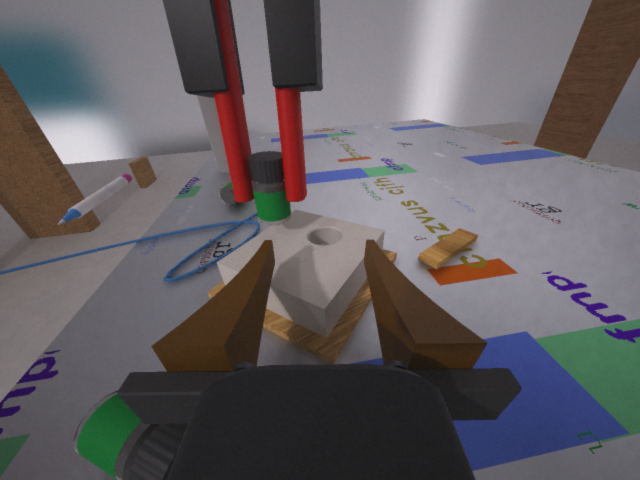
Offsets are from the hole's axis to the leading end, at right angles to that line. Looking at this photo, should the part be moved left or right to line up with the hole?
It should be moved right.

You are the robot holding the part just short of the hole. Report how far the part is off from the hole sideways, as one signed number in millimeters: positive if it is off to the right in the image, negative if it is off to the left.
-31 mm

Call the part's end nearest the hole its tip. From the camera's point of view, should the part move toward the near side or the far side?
Toward the near side.

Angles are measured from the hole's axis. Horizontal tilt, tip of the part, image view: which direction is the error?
Left

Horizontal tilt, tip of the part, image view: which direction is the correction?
Right

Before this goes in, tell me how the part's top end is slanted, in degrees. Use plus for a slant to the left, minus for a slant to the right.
-2°
